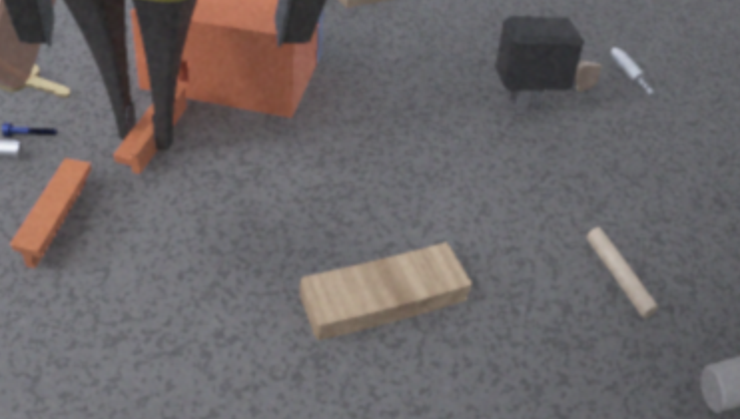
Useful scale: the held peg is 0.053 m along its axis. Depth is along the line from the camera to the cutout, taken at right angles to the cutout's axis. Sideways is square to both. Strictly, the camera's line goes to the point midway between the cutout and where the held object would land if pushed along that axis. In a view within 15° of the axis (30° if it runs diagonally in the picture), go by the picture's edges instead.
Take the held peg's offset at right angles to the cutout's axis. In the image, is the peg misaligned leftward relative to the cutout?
No
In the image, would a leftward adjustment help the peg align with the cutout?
Yes
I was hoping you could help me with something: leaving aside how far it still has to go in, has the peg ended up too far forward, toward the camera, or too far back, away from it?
back
